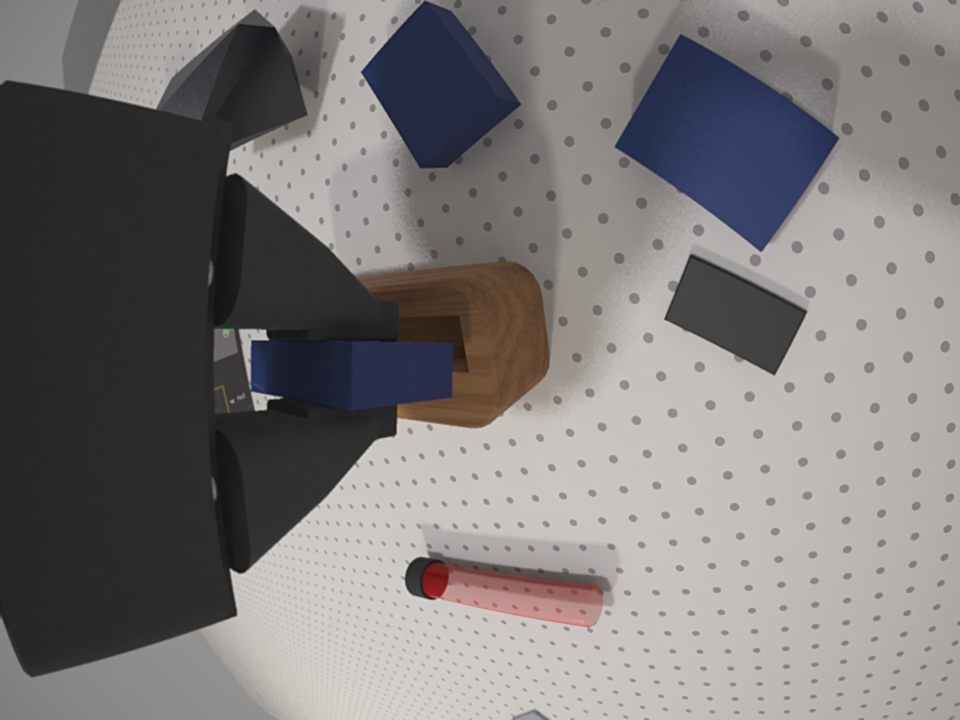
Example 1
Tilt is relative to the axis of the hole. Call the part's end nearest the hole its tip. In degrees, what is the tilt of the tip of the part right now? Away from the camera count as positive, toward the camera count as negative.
+6°

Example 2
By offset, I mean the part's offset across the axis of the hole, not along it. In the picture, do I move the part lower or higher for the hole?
Move it higher in the picture.

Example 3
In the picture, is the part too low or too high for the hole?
It's too low in the picture.

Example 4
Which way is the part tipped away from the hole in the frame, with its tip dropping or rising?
dropping

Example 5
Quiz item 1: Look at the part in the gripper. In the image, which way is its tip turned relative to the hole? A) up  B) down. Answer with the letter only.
B
